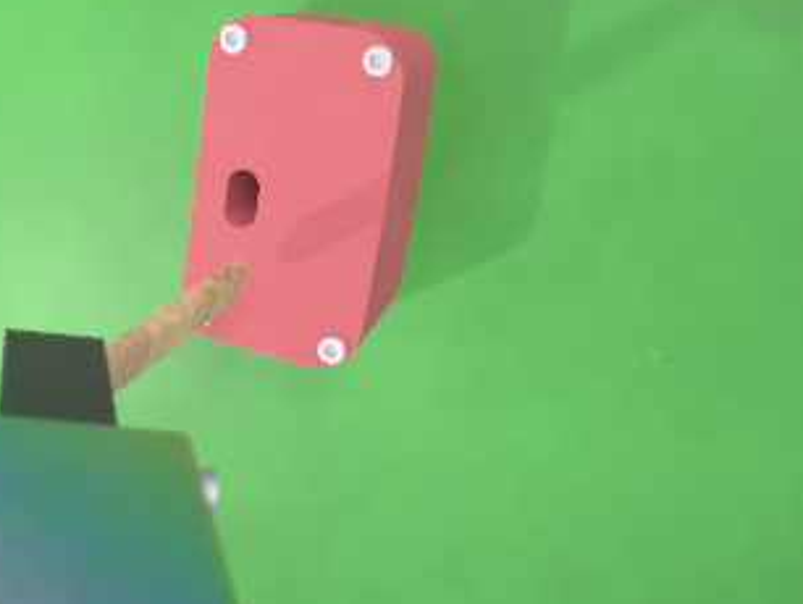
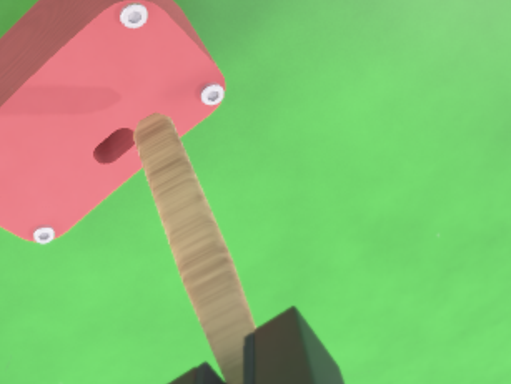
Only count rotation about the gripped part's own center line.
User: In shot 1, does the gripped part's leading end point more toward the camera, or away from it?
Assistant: away
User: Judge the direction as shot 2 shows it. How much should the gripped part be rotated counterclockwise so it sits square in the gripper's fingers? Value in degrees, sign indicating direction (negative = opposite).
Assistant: 10
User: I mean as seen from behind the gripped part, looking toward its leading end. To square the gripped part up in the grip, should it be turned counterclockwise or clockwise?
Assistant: counterclockwise
